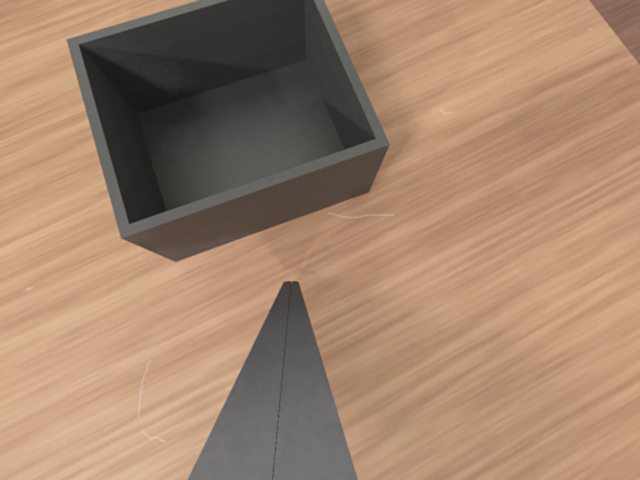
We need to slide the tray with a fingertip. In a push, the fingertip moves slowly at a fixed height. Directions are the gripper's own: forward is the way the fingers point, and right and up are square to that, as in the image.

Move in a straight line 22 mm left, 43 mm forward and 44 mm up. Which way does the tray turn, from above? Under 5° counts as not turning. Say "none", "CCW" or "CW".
none
